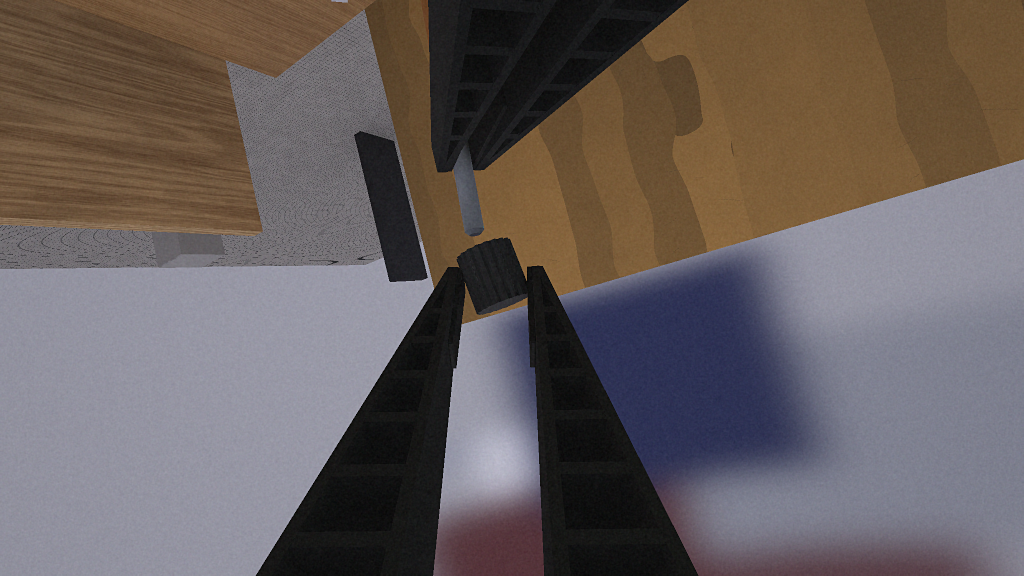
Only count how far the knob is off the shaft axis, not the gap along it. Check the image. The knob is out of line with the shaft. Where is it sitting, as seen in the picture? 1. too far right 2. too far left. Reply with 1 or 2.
1

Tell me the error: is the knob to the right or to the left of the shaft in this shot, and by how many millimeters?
To the right, 1.6 millimeters

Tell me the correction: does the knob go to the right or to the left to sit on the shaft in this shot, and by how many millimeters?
To the left, 1.6 millimeters

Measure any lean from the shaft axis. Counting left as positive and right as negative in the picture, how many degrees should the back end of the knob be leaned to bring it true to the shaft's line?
10°
